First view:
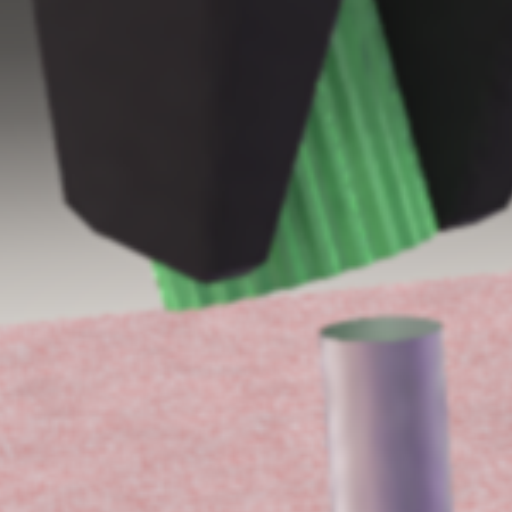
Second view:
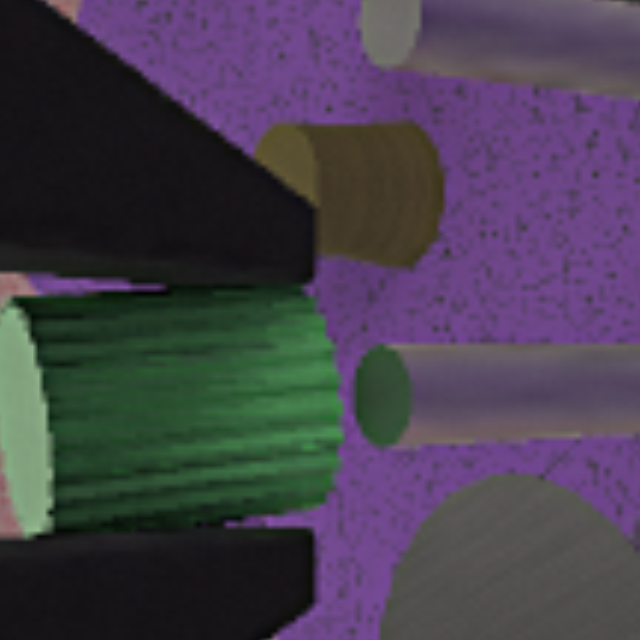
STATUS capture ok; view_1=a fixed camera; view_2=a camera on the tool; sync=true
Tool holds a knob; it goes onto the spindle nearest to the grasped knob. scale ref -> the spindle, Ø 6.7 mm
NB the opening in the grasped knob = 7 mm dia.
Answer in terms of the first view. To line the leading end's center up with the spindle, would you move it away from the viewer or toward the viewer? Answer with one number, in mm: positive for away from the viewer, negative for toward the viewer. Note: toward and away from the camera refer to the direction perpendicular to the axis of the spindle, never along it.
-4

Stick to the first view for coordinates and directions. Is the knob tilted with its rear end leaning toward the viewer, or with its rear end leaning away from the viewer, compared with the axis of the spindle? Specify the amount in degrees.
5° away

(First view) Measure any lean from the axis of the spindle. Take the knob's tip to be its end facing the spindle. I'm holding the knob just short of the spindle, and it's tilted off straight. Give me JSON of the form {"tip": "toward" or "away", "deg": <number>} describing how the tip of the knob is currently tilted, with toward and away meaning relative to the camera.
{"tip": "toward", "deg": 5}
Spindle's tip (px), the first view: (381, 328)
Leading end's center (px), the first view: (301, 270)
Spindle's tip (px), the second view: (381, 396)
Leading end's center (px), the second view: (299, 394)
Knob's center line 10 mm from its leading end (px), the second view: (147, 410)
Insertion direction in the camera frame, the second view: [0.73, -0.04, 0.68]
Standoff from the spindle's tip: 3 mm
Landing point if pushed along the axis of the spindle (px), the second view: (333, 393)
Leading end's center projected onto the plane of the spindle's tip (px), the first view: (304, 319)

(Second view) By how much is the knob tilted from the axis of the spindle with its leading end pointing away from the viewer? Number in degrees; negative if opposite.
-12

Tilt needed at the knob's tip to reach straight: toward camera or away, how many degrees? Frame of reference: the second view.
Away, 12°
